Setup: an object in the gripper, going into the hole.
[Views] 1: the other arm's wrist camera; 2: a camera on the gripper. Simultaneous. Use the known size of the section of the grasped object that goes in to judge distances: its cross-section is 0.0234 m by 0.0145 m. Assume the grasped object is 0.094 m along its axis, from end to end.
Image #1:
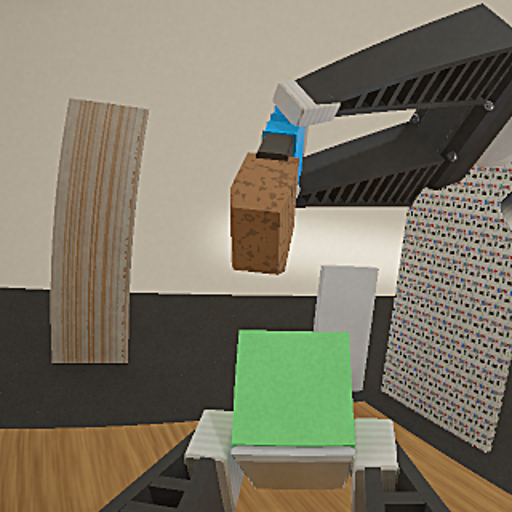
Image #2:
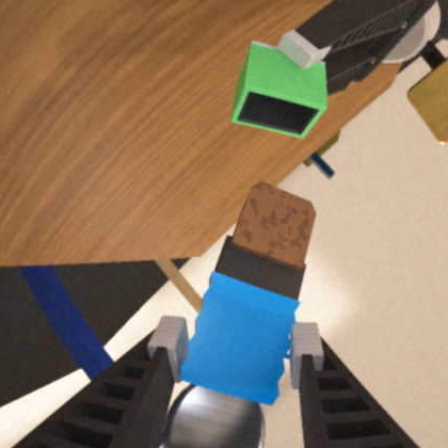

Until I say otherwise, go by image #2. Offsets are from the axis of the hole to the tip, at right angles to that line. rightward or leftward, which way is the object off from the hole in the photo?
rightward

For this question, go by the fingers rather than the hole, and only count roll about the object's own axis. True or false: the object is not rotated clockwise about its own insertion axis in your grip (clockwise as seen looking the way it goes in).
False

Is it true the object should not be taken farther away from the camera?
Yes

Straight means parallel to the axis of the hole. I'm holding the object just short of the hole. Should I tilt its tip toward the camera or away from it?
Toward the camera.

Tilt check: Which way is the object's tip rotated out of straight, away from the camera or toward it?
The tip is rotated 9° away from the camera.

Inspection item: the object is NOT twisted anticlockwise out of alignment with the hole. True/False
False

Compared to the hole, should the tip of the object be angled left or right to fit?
Left.

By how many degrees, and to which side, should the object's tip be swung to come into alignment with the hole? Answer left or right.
13 degrees, left
